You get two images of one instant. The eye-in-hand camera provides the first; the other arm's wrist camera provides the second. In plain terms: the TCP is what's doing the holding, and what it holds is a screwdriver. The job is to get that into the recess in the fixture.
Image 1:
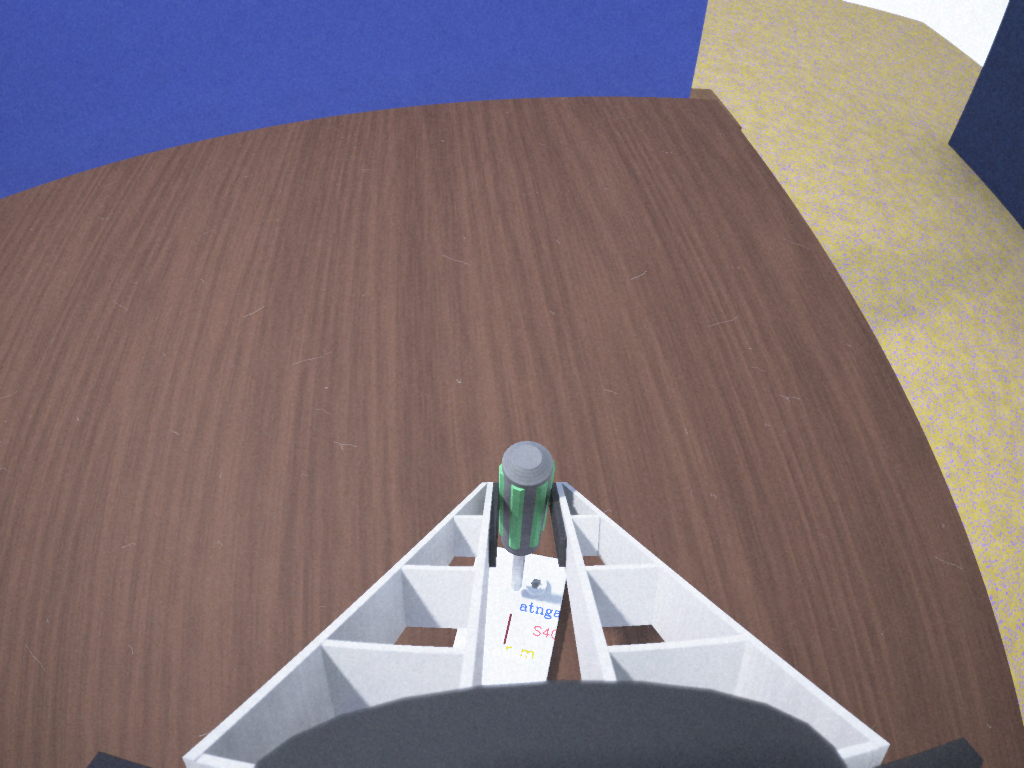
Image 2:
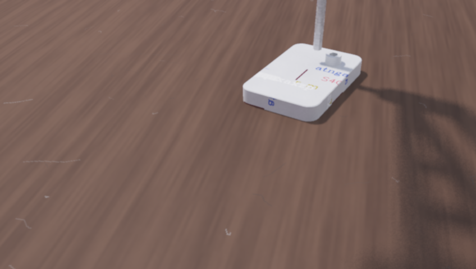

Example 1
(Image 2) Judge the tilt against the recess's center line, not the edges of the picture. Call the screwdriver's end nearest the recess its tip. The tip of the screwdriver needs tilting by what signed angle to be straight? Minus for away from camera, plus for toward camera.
-2°
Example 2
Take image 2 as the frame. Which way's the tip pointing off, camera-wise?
Toward the camera.
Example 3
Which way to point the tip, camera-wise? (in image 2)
Away from the camera.
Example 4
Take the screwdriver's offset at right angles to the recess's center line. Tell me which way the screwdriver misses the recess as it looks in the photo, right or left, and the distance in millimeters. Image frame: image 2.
Left, 8.5 millimeters
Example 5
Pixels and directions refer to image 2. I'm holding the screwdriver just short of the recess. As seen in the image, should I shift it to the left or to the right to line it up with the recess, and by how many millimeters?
To the right, 8.5 mm
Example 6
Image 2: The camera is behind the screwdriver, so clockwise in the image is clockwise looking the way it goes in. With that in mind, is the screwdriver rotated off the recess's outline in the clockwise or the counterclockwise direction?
It's rotated off in the counterclockwise direction.
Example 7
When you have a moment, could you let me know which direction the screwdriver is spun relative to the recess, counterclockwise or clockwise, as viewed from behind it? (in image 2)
Counterclockwise
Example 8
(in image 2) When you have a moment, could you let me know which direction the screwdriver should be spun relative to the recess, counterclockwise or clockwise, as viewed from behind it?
Clockwise
